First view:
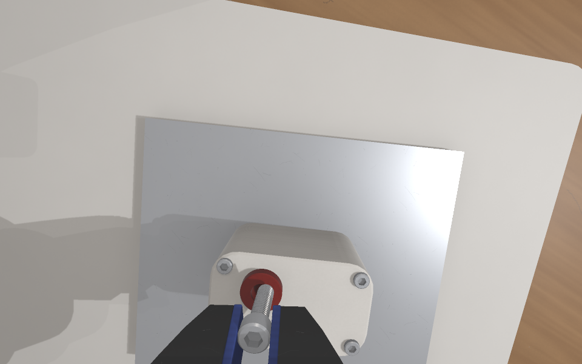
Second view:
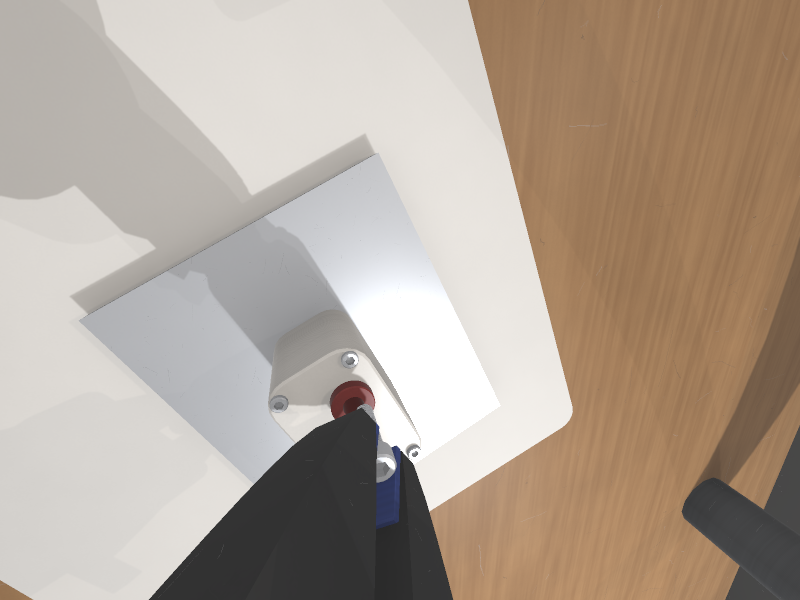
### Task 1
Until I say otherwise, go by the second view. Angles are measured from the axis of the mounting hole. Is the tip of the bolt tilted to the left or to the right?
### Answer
The tip is tilted to the right.
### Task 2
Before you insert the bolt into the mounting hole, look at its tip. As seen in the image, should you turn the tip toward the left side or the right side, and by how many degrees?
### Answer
The left side, 2 degrees
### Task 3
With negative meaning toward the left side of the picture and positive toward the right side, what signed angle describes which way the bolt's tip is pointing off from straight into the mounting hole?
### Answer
+2°
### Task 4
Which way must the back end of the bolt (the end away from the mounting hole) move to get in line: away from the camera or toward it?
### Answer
Away from the camera
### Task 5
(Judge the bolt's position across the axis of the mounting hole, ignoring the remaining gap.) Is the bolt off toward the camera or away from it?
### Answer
away
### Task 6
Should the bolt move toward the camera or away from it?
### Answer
toward
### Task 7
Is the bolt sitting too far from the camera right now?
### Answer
Yes
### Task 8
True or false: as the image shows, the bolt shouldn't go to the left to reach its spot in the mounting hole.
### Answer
False
